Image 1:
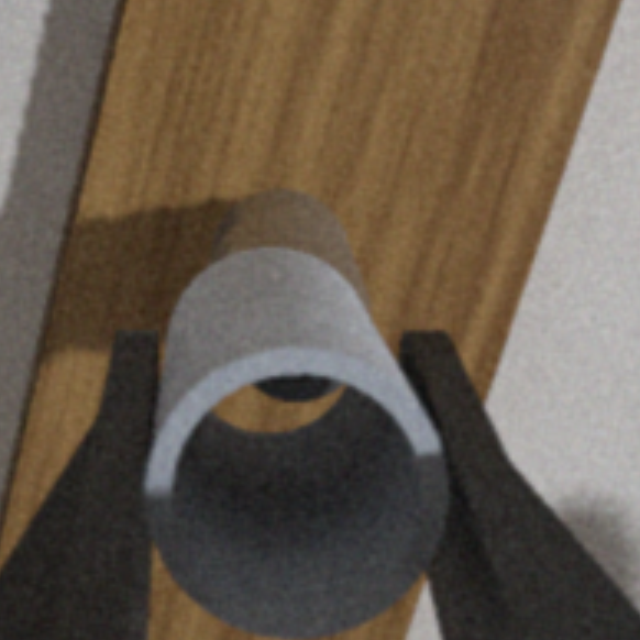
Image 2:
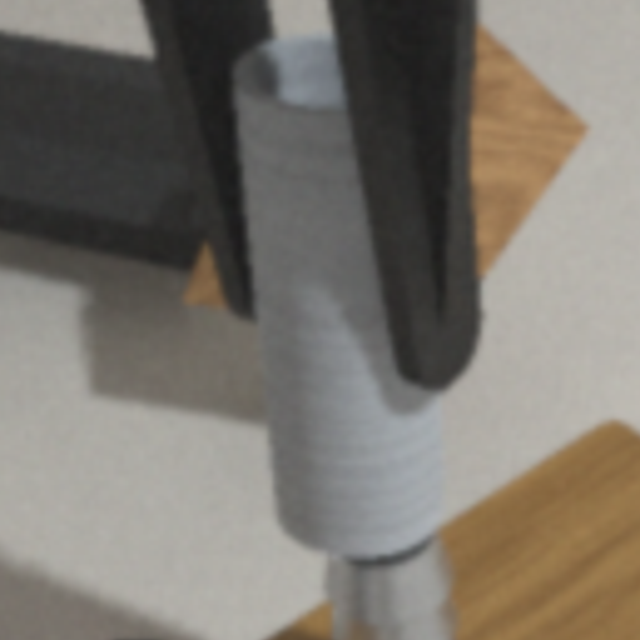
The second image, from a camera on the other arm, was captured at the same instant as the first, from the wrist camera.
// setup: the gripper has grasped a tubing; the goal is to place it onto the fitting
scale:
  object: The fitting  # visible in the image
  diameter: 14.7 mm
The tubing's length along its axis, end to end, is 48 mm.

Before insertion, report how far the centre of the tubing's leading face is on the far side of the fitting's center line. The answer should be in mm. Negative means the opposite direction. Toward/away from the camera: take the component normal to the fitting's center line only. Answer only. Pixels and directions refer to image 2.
1.8
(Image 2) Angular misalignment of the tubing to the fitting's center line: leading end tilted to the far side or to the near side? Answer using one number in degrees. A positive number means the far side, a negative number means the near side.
-6
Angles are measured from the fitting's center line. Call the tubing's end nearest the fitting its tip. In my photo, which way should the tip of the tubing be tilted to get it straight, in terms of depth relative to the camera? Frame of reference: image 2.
Away from the camera
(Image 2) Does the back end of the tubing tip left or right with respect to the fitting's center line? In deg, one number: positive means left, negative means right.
-4
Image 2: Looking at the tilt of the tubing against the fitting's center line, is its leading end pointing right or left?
Left
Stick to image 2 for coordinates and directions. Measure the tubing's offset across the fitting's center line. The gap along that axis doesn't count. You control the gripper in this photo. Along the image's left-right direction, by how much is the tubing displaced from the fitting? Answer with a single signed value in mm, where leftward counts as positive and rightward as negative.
+2.0 mm
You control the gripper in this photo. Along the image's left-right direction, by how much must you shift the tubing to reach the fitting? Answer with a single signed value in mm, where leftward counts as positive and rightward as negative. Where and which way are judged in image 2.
-2.0 mm
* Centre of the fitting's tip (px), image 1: [298, 342]
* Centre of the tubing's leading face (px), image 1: [269, 349]
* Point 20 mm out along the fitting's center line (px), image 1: [316, 422]
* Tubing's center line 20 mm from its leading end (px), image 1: [278, 397]
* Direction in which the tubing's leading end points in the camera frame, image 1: [0.00, -0.23, 0.97]
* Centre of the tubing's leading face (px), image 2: [360, 509]
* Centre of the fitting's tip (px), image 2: [382, 531]
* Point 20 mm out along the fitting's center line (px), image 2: [361, 384]
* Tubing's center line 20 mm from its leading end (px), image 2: [350, 345]
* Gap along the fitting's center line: 1.9 mm
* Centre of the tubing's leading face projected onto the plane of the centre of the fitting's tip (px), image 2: [362, 522]
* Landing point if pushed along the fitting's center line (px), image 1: [268, 342]
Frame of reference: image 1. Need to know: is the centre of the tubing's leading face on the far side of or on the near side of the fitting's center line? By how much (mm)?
0.6 mm to the near side
